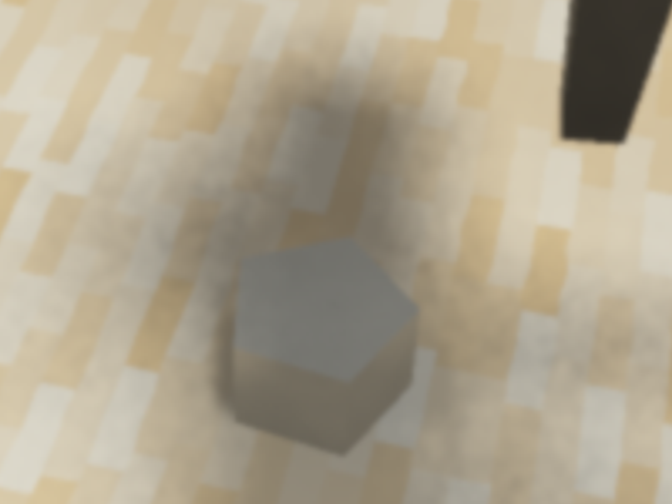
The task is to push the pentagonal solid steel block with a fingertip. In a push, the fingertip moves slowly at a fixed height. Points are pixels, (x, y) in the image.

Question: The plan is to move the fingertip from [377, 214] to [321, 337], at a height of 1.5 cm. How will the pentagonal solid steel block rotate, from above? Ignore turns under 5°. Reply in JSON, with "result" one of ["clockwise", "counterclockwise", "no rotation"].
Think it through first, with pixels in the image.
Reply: In the image, it goes mostly down.
The center of mass is at [317, 344].
The push's line passes through the center of mass.
Pushing down, through the center of mass, slides it with almost no turn.
Answer: {"result": "no rotation"}
